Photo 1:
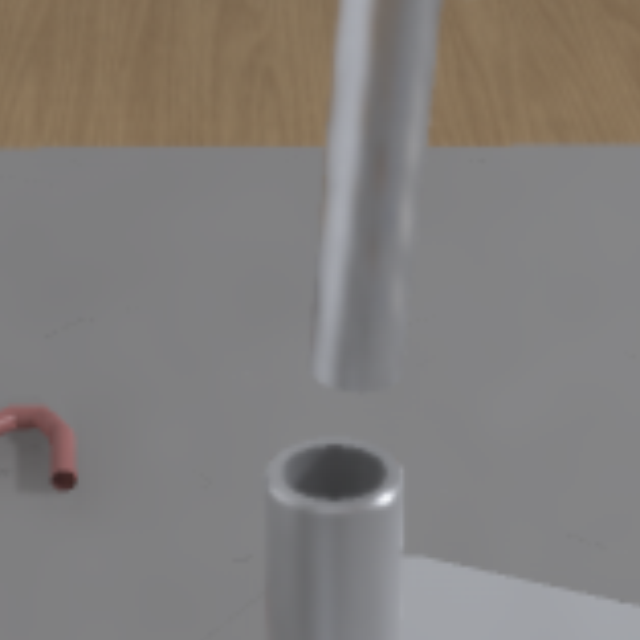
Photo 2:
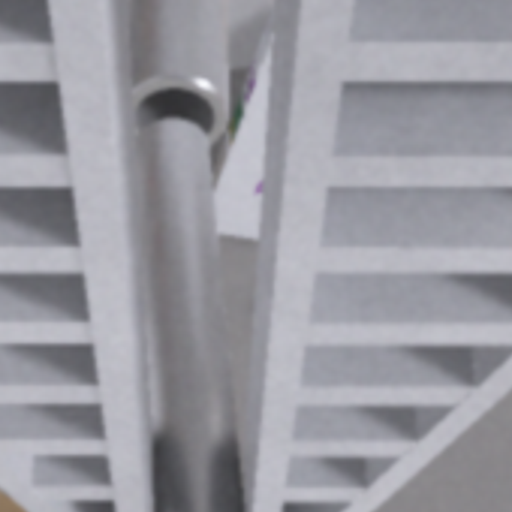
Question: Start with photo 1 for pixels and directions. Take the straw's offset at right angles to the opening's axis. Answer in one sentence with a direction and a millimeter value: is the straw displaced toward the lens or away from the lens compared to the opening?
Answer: It is displaced 4.2 mm away from the lens.
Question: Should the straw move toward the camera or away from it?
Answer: toward
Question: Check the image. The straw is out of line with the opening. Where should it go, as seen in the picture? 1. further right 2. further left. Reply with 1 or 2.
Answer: 2
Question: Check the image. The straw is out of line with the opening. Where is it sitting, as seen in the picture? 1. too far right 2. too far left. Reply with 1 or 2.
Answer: 1
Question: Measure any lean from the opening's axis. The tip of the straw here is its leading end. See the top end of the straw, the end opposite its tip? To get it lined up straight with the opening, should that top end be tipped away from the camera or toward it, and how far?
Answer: Away from the camera, 2 degrees.
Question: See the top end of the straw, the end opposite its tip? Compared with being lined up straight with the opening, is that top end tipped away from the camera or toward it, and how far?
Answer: Toward the camera, 2 degrees.
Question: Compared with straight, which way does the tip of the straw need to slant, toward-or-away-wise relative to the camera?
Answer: Toward the camera
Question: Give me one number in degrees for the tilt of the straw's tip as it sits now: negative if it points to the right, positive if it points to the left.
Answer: +4°
